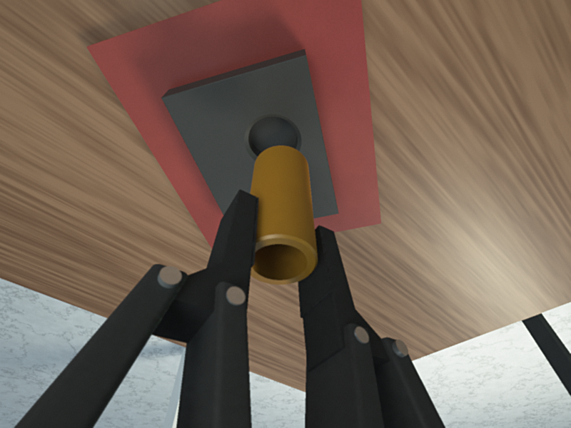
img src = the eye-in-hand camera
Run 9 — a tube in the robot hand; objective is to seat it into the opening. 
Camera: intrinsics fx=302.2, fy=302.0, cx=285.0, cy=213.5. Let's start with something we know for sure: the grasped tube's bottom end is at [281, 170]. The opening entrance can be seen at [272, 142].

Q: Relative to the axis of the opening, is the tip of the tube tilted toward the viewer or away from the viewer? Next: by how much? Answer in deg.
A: toward, 1 deg

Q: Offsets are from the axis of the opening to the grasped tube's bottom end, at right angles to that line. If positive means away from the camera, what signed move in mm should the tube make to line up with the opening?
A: -1 mm

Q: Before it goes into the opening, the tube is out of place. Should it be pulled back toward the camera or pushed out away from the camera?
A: Pulled back

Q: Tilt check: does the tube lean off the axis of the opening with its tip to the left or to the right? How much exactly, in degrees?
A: 0 deg
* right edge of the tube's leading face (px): [308, 171]
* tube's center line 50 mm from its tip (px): [279, 248]
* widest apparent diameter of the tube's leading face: 54 px
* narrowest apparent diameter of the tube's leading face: 46 px
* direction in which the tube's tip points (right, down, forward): [0.00, -0.66, 0.75]
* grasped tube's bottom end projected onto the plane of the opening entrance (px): [281, 144]
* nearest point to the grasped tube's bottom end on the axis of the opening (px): [271, 167]
